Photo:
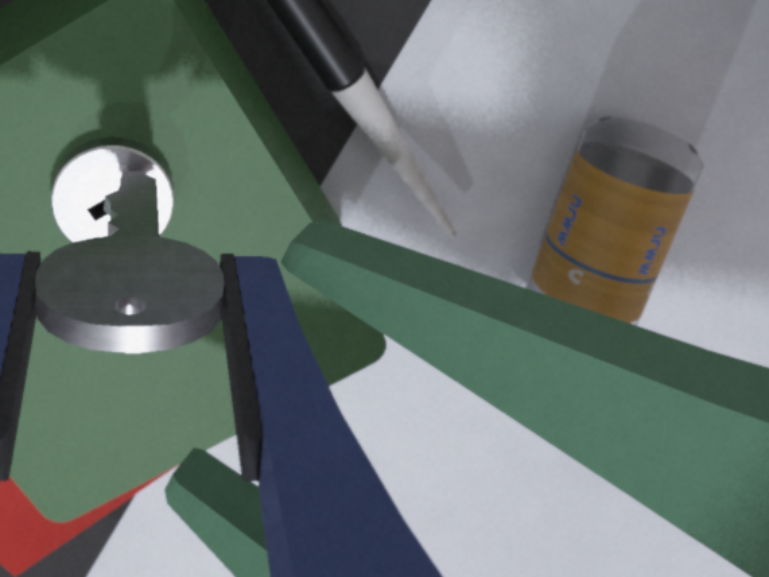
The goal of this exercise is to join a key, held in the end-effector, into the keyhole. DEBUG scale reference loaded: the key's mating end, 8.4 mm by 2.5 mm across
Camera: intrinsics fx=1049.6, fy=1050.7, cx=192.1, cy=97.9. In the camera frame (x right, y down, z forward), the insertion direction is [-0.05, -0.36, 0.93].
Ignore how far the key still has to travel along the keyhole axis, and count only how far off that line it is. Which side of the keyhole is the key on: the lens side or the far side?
the lens side
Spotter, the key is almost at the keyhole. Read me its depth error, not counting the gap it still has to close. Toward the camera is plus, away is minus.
+5.3 mm
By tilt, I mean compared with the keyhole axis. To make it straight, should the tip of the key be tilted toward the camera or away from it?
The tip should be tilted 2° toward the camera.
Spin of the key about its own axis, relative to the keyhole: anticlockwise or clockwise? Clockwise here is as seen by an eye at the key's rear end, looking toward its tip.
Clockwise
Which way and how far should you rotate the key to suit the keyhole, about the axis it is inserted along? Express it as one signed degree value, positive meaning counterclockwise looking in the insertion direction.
+33°
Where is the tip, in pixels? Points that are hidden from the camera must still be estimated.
[130, 177]
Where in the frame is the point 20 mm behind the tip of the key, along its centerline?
[130, 231]
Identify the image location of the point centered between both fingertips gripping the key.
[130, 270]
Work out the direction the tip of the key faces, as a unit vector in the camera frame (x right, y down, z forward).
[-0.05, -0.32, 0.94]
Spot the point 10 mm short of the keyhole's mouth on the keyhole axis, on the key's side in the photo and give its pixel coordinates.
[111, 231]
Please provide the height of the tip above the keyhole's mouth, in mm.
1.2
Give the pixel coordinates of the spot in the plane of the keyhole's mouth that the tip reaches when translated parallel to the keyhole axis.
[130, 174]
